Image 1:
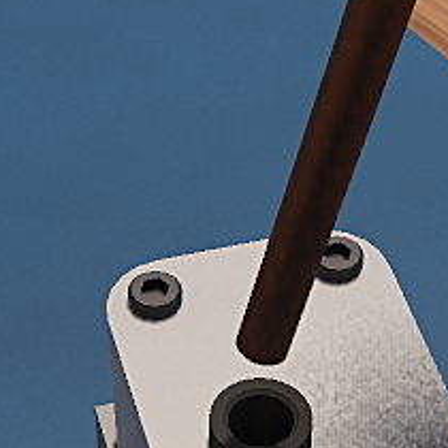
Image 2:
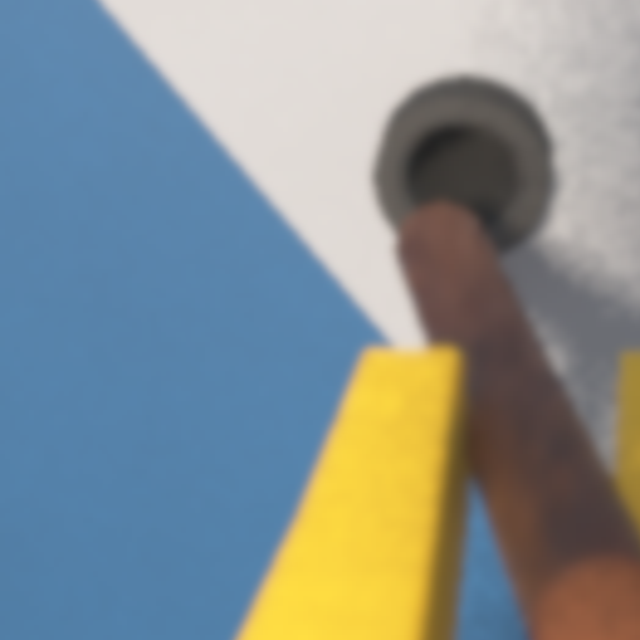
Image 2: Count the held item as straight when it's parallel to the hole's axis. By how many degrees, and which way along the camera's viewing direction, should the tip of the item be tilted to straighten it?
13° toward the camera
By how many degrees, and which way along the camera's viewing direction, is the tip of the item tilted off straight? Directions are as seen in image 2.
13° away from the camera
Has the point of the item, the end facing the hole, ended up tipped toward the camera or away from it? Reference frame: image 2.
Away from it
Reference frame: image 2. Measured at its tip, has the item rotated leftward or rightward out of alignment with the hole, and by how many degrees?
Leftward, 7°
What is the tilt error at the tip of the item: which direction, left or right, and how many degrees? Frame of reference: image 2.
Left, 7°
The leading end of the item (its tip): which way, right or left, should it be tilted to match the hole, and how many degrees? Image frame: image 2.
Right, 7°
